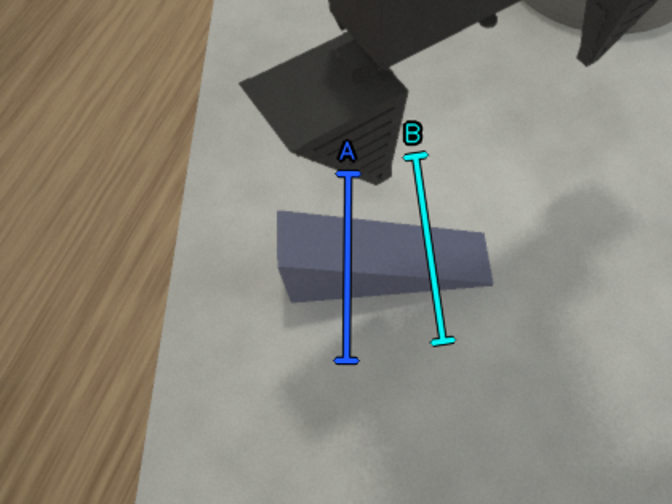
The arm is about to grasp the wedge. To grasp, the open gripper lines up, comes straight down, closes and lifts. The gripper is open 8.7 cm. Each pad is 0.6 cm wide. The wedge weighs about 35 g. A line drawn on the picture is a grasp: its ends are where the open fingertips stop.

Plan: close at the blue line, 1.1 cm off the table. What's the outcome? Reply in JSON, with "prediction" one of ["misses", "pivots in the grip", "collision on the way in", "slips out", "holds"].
{"prediction": "holds"}
